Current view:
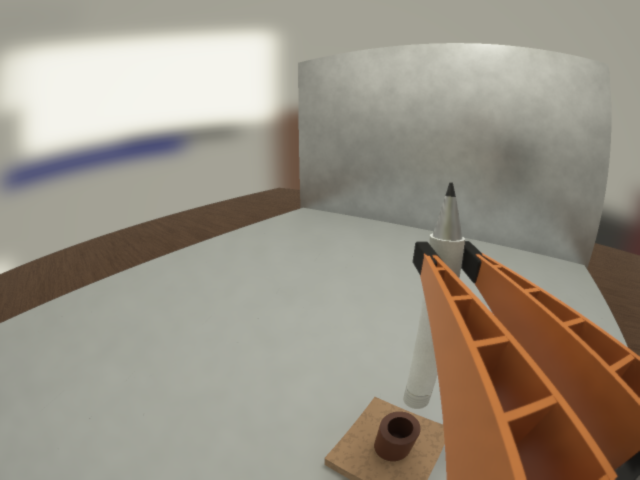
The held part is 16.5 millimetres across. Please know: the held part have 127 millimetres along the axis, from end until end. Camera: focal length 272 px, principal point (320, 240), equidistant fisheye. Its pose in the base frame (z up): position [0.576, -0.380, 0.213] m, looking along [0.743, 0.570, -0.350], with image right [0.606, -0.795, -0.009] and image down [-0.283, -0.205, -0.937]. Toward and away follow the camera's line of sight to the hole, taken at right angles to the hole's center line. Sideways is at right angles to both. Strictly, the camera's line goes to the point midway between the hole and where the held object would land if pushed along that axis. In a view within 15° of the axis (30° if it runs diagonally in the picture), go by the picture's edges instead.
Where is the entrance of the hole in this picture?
(400, 427)

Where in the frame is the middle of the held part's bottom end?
(415, 400)

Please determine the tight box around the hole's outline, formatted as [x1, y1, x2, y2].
[387, 417, 413, 438]

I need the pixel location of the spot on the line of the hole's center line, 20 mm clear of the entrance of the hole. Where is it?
(406, 412)

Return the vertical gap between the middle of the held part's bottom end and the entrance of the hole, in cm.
3.0

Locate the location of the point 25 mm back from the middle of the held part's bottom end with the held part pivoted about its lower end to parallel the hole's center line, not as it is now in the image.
(425, 374)

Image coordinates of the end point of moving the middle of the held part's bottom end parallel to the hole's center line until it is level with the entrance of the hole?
(406, 424)

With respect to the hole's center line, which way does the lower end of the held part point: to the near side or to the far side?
Near side

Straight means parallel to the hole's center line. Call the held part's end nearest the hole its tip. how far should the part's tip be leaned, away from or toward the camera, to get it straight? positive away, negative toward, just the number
+5.4°

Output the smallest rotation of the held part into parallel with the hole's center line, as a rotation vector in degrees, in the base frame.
[4, -5, 0]

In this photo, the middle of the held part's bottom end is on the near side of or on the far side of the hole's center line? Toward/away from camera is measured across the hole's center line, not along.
Far side

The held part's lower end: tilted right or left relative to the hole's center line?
Right

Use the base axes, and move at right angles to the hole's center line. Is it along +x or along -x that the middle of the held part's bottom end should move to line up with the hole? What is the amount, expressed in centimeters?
0.4 cm -x

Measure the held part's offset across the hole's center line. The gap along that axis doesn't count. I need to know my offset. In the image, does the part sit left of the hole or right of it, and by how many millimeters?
Right of it, 3 mm

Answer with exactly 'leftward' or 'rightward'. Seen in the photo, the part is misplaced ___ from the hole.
rightward

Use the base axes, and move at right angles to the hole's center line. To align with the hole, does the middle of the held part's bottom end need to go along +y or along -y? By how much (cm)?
0.3 cm +y

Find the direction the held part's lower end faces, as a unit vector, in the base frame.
[-0.09, -0.07, -0.99]

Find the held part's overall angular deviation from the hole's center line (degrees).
6.2
